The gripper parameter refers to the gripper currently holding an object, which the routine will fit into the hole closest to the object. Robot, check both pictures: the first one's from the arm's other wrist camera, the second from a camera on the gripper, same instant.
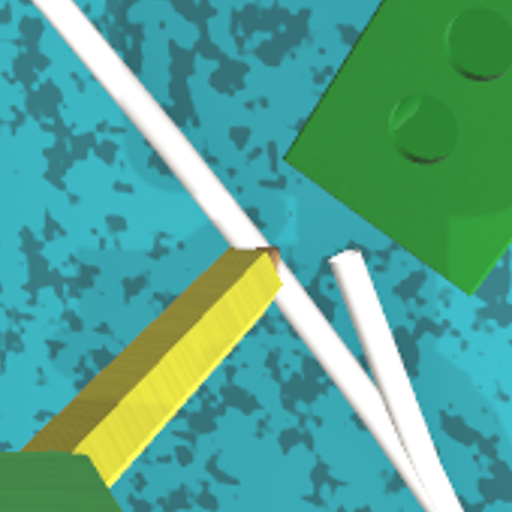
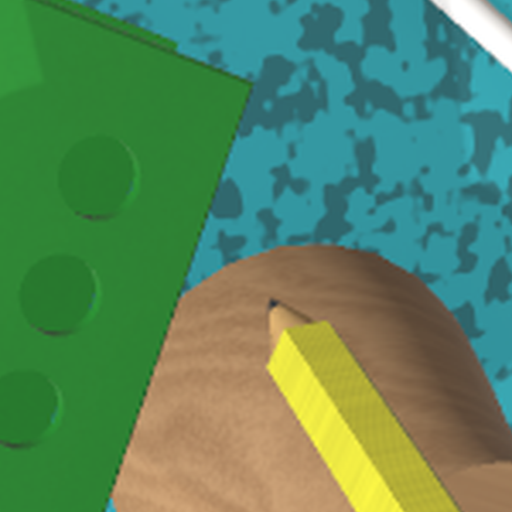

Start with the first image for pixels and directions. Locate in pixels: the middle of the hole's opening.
(422, 129)
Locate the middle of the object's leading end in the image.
(276, 249)
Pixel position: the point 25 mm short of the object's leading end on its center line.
(206, 322)
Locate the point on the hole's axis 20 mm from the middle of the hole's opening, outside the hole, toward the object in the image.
(360, 185)
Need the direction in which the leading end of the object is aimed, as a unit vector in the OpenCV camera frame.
[0.37, -0.36, 0.86]
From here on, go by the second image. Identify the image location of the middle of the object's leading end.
(272, 302)
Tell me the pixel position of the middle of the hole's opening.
(99, 178)
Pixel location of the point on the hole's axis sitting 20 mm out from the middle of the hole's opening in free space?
(171, 228)
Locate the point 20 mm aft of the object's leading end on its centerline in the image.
(340, 405)
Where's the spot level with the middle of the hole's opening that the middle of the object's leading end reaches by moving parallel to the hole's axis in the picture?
(106, 186)
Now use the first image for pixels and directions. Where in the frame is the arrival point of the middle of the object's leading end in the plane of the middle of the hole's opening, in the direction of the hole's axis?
(418, 121)
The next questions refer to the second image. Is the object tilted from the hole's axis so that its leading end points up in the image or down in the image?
Up
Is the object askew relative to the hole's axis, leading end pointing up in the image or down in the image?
Up
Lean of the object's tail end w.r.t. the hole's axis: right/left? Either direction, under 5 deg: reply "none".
Left
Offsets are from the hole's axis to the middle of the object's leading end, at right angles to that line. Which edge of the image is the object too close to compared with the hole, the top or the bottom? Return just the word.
bottom
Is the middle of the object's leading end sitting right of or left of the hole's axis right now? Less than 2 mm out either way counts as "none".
none
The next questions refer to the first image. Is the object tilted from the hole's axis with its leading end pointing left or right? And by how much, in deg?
Left, 8 deg
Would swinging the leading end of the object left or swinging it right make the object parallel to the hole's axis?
Right
